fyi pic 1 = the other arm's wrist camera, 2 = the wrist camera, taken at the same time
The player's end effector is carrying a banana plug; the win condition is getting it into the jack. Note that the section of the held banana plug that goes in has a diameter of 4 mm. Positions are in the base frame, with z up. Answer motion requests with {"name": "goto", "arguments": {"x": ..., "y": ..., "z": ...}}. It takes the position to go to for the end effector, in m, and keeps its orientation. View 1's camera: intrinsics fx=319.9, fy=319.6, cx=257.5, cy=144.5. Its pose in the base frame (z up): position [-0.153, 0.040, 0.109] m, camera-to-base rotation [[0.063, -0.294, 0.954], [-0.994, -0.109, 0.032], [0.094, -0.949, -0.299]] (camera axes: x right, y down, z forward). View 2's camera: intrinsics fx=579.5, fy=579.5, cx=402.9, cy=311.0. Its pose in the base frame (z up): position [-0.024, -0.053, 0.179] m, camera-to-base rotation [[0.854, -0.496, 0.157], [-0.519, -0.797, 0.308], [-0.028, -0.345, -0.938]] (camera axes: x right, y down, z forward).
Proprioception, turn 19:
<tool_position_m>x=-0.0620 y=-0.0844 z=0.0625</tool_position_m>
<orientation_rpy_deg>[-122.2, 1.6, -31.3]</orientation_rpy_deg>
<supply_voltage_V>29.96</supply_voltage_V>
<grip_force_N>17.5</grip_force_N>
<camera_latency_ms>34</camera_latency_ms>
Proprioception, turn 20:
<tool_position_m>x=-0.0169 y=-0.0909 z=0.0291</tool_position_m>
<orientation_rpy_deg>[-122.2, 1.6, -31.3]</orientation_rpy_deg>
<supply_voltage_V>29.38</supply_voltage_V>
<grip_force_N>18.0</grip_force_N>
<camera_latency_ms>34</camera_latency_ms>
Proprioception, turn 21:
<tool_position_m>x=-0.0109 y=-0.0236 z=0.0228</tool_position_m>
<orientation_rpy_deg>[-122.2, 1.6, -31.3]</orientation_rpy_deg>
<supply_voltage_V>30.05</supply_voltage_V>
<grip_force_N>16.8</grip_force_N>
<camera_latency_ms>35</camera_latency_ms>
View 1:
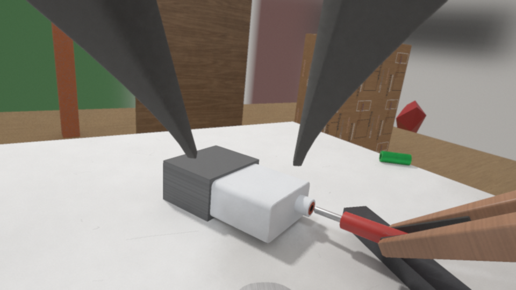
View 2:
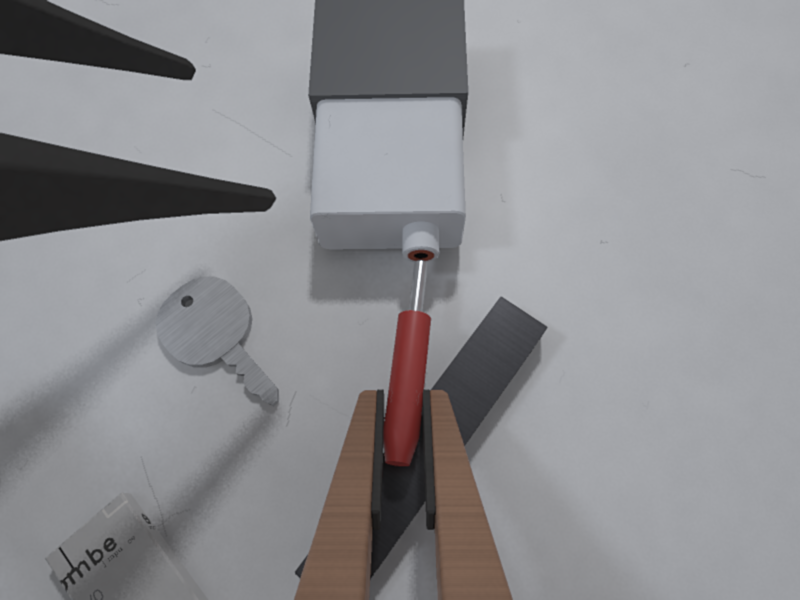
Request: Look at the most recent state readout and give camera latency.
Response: 35 ms
